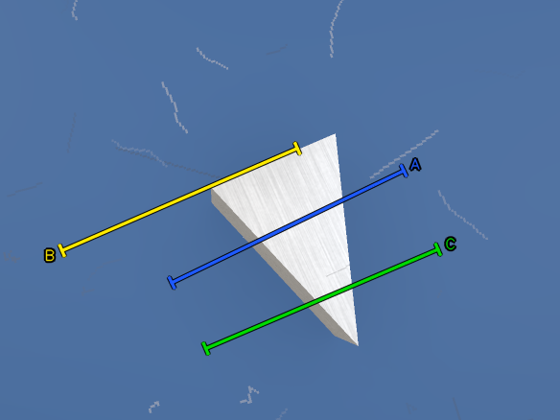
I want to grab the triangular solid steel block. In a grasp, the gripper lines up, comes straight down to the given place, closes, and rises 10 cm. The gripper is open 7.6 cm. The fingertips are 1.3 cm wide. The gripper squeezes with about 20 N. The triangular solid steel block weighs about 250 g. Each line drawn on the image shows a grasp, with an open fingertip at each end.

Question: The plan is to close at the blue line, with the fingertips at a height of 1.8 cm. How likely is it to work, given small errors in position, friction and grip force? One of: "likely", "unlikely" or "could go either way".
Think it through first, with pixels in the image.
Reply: Open fingertips: (171, 282) and (403, 170)
Way in: clear.
The fingers overlap it by 1.4 cm from their tips.
Width at the pads: 2.8 cm
Once gripped, the pads press on it about 20° from head-on.
Weight: about 250 g
Center of mass: (293, 225), 0.1 cm horizontally from the middle of where it's gripped
The pads can hold that.
Answer: likely
